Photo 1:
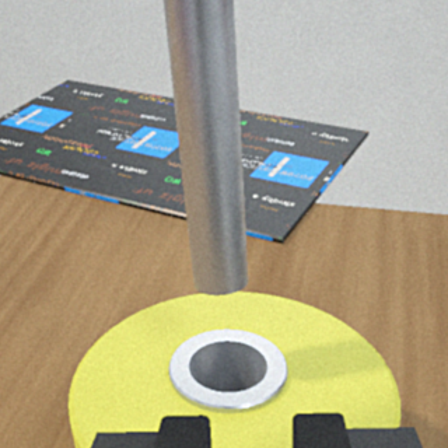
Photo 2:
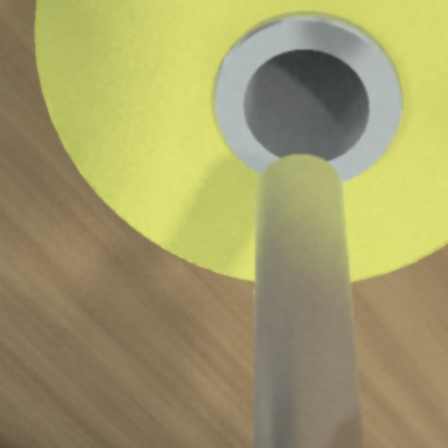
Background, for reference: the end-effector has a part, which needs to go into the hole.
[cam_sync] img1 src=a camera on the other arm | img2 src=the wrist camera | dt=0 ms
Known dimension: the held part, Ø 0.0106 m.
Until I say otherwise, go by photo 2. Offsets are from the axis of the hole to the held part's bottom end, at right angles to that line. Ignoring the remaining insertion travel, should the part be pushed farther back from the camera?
Yes.

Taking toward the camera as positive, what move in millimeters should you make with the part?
-1 mm

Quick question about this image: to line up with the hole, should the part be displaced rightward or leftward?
It should be displaced leftward.

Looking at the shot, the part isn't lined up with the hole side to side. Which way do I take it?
Left

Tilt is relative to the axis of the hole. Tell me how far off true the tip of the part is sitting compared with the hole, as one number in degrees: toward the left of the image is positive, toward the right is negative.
8°
